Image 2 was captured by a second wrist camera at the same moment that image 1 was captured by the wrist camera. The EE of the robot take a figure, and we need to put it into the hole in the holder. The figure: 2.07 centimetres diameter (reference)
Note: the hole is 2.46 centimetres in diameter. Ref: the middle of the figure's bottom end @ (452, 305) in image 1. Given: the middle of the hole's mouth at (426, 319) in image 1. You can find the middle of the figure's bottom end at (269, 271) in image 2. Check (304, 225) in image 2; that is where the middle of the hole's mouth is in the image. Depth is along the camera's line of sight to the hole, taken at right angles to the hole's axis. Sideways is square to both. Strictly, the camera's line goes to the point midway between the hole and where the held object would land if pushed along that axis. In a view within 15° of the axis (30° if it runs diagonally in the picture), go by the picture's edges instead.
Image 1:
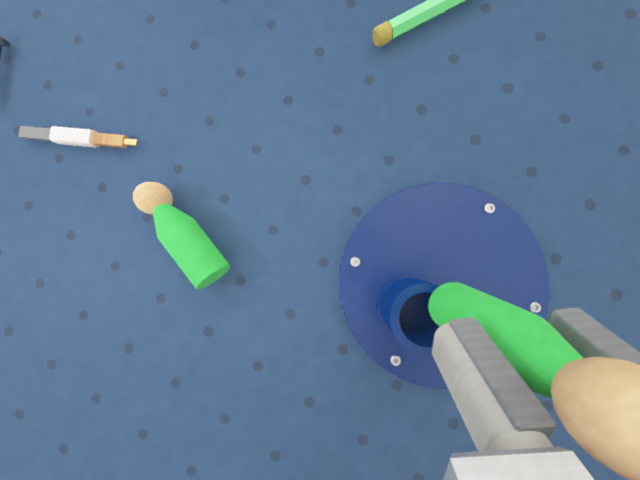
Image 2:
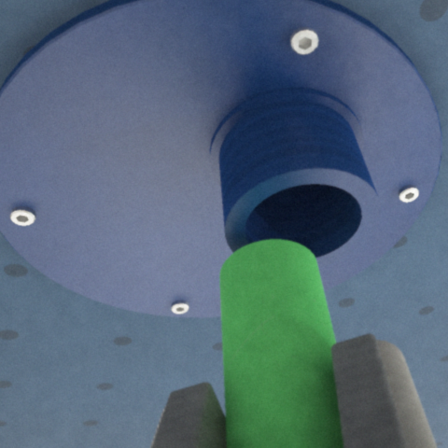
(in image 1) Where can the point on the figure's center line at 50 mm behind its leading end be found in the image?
(575, 383)
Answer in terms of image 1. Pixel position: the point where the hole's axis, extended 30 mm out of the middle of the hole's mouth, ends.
(465, 347)
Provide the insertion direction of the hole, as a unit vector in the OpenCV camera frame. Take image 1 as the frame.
[0.06, 0.05, 1.00]
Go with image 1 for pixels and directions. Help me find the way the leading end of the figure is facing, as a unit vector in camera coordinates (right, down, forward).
[0.06, -0.04, 1.00]
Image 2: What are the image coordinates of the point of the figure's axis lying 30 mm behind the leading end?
(288, 413)
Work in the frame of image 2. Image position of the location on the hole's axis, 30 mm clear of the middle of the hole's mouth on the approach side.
(335, 365)
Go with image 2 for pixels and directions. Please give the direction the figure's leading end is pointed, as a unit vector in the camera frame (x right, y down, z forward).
[-0.14, -0.62, 0.77]
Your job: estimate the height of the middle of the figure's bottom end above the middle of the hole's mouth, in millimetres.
4.2 mm
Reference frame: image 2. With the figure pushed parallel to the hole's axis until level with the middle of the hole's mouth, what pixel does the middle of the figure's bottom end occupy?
(266, 255)
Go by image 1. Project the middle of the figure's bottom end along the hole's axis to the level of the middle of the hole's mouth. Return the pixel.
(447, 303)
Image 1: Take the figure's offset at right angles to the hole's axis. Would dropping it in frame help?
Yes
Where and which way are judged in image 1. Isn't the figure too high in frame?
Yes
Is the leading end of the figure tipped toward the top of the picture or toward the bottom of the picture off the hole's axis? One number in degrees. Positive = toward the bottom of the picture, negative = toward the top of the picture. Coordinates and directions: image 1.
-5
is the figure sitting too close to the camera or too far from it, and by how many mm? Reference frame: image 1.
too far from the camera, 4.4 mm
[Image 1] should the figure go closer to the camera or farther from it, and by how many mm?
closer to the camera, 4.4 mm
